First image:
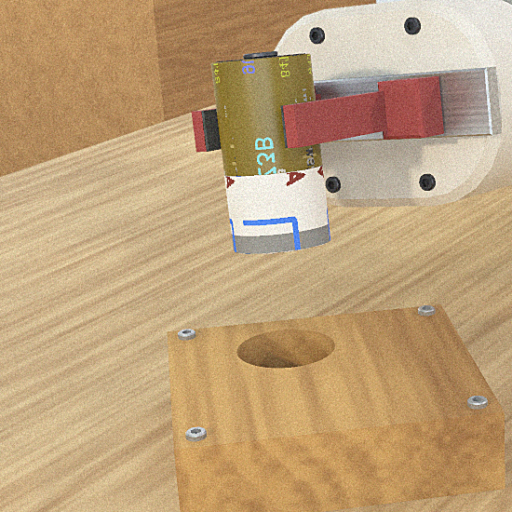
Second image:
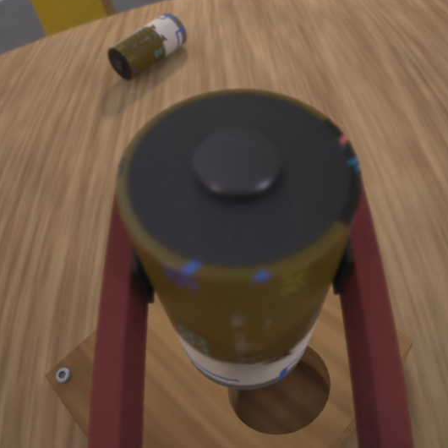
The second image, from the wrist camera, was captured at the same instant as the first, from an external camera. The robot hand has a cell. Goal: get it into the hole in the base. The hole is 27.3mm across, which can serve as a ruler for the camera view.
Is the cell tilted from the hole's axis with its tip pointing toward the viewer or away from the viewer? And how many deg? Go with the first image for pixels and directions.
toward, 10°
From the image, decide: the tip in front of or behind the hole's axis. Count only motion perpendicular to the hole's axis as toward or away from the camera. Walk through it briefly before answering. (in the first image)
The first image: tip at (282, 246), hole at (286, 348)
The second image: tip at (245, 328), hole at (278, 385)
Let g be the gap along the axis, d the offset away from the first image's camera, and s the offset to the right in the first image
s ≈ 0.9 mm
In the first image it looks 27.2 mm out along the axis: 0.92 g + 0.39 d = 27.2
In the second image it looks 13.3 mm out along the axis: 0.31 g - 0.86 d - 0.41 s = 13.3
Solving: g = 31.5 mm, d = -4.5 mm
=> in front
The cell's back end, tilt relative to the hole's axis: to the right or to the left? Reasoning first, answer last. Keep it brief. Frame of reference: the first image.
Tip at (282, 246)
50 mm back along its center line: (260, 57)
If it were straight, that would be at (269, 60)
The difference has a component of 8.9 px to the left
At about 3.91 px/mm, that's 8.9 / 3.91 = 2.3 mm
Its back end leans asin(2.3 / 50) = 3° that way, so its tip points to the right
=> left
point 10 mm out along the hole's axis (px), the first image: (283, 314)
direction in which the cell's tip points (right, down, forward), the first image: [0.09, 0.98, 0.17]
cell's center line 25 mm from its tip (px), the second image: (242, 273)
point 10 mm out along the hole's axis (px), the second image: (274, 373)
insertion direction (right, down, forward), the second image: [0.20, 0.63, 0.75]
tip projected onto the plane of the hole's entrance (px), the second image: (264, 376)
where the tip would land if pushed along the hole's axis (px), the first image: (289, 354)
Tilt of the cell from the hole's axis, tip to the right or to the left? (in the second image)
left
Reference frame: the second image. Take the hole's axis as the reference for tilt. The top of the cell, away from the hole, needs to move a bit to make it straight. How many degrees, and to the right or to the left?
7° to the left
